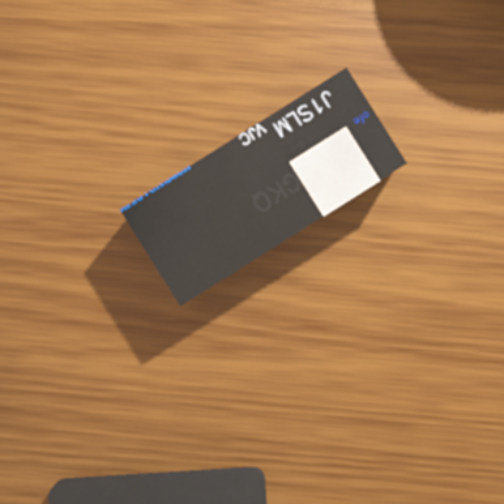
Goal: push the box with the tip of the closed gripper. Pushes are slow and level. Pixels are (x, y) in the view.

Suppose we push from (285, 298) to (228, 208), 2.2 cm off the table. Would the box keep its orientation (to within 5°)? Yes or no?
No
